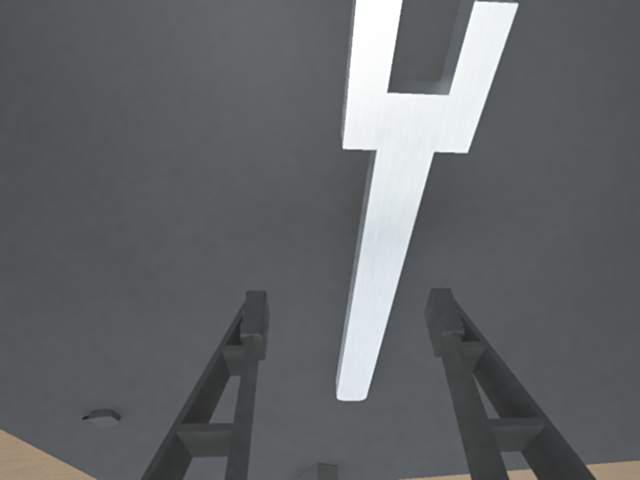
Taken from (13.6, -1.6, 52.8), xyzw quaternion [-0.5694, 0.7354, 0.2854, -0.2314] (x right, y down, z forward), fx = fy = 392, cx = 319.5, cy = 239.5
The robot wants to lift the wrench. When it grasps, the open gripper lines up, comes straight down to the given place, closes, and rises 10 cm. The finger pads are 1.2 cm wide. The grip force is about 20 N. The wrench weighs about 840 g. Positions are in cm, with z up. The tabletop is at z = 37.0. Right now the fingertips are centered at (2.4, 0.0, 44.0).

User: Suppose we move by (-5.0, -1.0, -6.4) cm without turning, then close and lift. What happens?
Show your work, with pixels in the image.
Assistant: Open fingertips: (324, 262) and (426, 260)
Their height above the table: 0.7 cm
Way in: clear.
The fingers overlap it by 0.7 cm from their tips.
Width at the pads: 2.4 cm
Once gripped, the pads press on it head-on.
Weight: about 840 g
Center of mass: (377, 262), 0.1 cm horizontally from the middle of where it's gripped
The pads can hold that.
Answer: It's held firmly, and lifts cleanly.
